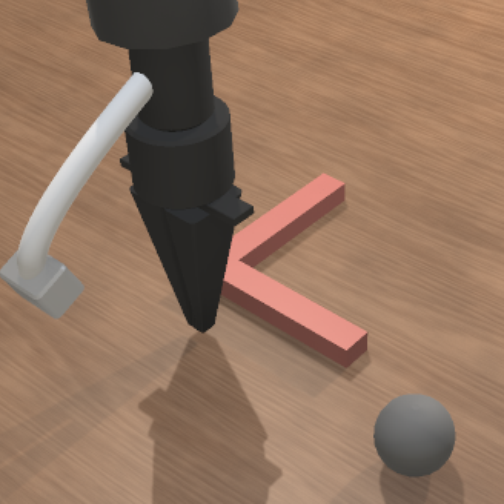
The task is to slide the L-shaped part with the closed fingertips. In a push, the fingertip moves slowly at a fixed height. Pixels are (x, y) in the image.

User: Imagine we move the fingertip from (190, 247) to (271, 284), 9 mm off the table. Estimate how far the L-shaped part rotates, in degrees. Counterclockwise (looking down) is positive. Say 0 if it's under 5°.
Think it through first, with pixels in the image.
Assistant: In the image, it goes mostly right.
The center of mass is at (280, 265).
The push's line passes below the center of mass.
Pushing right, below the center of mass, turns it counterclockwise.
Answer: 28
